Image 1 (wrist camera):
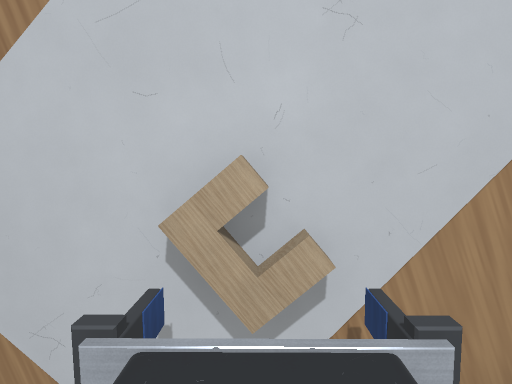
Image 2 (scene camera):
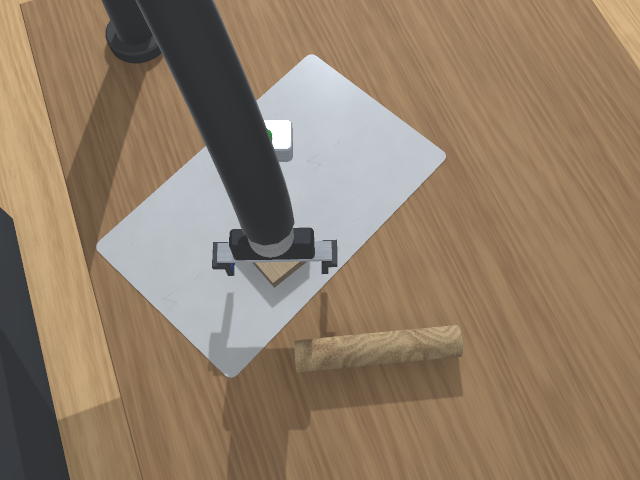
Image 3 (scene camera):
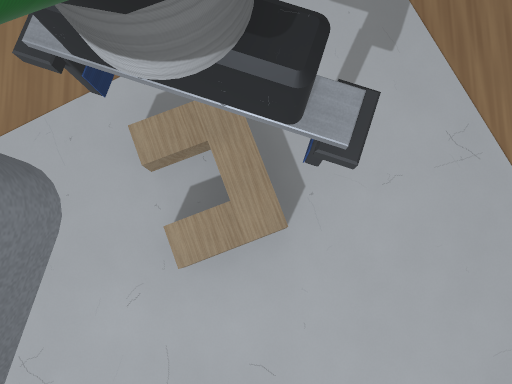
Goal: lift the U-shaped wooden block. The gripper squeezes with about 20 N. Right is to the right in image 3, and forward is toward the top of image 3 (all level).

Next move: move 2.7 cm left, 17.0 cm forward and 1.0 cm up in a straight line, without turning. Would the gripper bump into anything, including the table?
Yes
